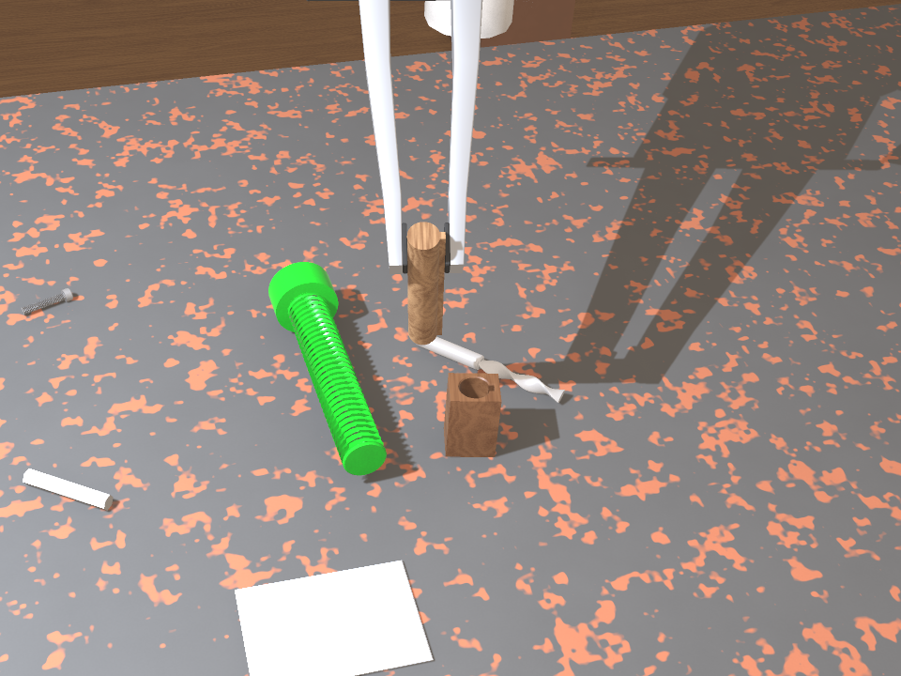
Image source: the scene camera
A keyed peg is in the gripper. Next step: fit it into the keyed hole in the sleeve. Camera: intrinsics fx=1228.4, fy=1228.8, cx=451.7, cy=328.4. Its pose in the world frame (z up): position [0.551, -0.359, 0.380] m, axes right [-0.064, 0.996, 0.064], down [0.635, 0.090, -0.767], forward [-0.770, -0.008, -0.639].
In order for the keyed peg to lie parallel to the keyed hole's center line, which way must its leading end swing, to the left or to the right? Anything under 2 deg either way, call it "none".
none

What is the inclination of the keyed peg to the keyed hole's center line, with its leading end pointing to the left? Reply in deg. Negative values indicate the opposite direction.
-0.9

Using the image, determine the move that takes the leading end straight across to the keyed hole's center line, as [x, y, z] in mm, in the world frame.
[24.4, 25.0, 0.0]

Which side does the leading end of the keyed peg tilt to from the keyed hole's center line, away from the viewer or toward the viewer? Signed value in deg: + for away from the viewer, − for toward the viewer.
21.8

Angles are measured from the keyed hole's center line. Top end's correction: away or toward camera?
away

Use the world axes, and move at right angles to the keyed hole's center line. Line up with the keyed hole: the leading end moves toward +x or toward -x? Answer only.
+x

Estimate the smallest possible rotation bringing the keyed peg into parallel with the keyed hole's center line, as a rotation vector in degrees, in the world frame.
[-1, -22, 0]

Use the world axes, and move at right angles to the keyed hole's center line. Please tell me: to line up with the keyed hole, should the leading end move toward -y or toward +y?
+y

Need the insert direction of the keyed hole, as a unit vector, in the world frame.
[0.00, 0.00, -1.00]

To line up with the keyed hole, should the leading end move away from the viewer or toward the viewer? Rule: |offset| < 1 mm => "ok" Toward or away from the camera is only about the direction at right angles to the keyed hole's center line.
Toward

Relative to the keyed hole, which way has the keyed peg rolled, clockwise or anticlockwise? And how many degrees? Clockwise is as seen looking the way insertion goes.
0.0 deg

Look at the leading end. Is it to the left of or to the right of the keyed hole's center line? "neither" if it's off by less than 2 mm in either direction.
Left

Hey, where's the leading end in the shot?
x=422, y=332

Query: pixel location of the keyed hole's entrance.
x=474, y=387

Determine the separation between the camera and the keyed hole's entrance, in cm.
53.4 cm

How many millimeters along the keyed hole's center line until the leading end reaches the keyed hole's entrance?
7.8 mm

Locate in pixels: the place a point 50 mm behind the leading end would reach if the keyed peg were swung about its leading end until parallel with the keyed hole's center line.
x=428, y=240

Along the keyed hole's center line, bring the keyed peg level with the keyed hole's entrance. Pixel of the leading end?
x=421, y=345
